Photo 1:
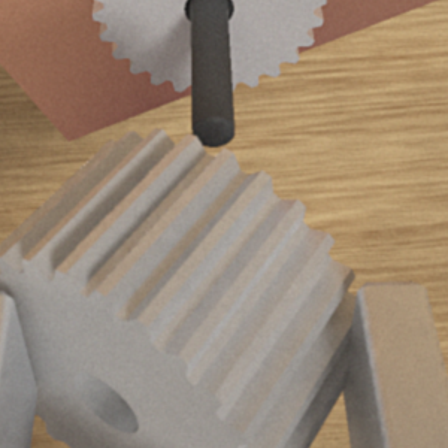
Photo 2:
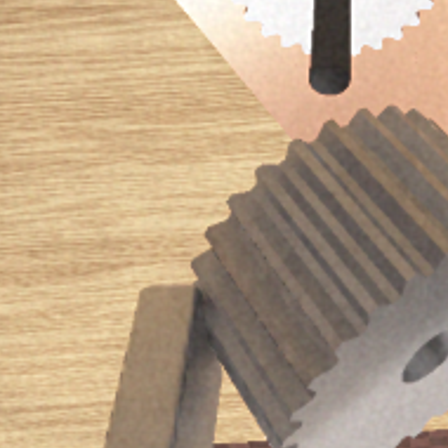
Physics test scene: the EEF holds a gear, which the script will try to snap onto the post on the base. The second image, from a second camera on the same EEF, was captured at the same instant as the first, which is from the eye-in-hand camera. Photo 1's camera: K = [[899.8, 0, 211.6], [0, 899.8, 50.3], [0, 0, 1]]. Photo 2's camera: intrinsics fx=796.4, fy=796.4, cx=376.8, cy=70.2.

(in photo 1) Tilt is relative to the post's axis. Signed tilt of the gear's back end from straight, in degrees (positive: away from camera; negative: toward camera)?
-3°

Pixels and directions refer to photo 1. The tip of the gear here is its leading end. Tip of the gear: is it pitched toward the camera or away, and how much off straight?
Away, 3°

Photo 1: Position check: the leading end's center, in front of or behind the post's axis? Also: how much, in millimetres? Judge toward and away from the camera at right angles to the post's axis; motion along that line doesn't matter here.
in front, 3 mm

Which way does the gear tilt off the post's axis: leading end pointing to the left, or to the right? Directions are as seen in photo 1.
right

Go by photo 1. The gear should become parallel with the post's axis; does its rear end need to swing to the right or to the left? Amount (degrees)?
right, 34°

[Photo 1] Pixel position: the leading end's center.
x=218, y=263

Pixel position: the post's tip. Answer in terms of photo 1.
x=213, y=134

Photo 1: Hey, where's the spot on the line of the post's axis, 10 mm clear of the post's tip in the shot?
x=215, y=191

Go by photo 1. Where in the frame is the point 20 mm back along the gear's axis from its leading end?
x=109, y=399

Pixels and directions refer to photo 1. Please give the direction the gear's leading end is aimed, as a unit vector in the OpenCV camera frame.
[0.55, -0.52, 0.65]

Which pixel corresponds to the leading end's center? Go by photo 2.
x=326, y=228

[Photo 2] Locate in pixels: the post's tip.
x=329, y=82

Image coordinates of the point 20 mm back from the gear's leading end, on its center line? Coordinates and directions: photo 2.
x=427, y=352

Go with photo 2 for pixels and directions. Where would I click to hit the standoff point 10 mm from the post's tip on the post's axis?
x=328, y=132

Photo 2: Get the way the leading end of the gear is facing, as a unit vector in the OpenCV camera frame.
[-0.59, -0.55, 0.59]

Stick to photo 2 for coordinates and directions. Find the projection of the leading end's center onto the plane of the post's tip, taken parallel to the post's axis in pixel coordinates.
x=330, y=98

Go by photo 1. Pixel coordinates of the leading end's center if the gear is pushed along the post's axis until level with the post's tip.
x=213, y=118
